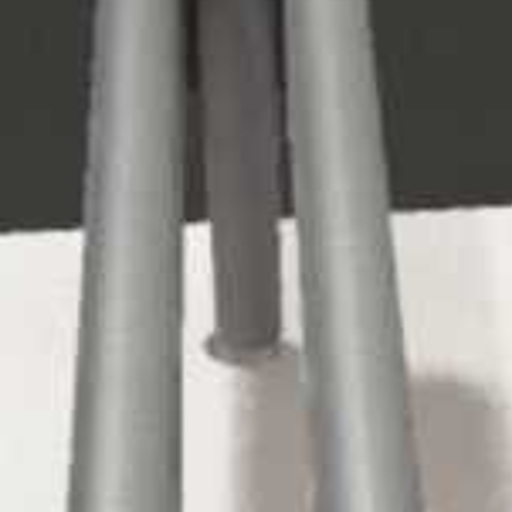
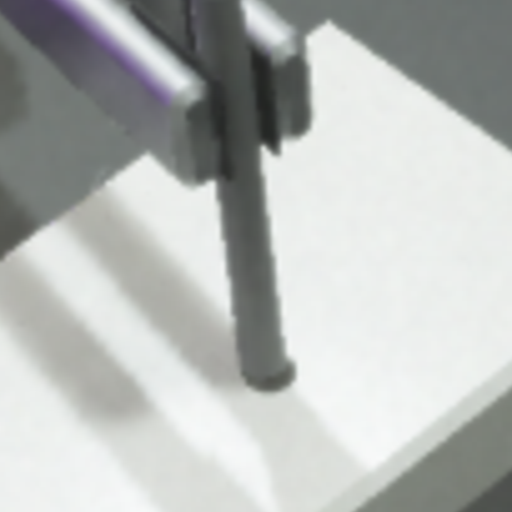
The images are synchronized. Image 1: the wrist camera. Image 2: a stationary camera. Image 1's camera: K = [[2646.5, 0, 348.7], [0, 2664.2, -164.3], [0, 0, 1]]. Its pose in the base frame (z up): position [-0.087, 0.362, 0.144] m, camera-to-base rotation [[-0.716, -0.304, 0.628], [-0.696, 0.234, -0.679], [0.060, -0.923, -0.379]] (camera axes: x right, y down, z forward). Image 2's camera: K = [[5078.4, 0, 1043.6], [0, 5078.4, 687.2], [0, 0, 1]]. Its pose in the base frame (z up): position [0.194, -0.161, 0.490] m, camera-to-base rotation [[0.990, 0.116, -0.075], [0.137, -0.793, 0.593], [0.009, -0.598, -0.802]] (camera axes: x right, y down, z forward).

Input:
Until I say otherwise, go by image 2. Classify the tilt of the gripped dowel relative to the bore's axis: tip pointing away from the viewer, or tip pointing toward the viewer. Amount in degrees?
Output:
Toward, 7 degrees

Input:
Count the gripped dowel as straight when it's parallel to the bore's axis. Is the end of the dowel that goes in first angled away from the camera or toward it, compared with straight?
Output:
toward

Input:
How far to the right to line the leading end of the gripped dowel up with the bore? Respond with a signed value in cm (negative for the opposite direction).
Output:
0.1

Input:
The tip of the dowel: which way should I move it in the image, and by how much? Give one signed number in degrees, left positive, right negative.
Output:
-2°

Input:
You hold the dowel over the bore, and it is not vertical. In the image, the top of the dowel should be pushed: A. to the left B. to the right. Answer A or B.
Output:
A

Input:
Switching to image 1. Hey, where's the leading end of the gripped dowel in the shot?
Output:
(249, 329)

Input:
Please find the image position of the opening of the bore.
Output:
(242, 344)

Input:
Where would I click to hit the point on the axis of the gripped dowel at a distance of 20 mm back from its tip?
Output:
(240, 134)

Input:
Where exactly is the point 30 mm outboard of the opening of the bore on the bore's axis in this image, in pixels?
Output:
(258, 32)

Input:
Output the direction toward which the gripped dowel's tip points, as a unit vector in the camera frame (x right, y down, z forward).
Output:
[0.02, 0.89, 0.46]

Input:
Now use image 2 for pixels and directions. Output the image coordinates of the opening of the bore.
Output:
(270, 372)

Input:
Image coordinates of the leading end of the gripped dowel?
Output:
(263, 361)

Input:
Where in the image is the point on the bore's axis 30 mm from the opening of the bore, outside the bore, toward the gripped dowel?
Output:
(241, 206)

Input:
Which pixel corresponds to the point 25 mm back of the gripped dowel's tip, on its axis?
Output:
(243, 205)

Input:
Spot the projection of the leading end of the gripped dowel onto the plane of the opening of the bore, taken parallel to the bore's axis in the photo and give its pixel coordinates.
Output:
(264, 371)

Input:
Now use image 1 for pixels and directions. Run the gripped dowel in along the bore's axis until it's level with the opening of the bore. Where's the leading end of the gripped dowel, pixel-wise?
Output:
(248, 348)

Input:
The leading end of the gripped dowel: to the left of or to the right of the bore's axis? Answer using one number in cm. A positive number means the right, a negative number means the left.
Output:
0.1

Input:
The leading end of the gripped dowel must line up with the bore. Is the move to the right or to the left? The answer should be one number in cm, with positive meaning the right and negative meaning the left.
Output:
-0.1
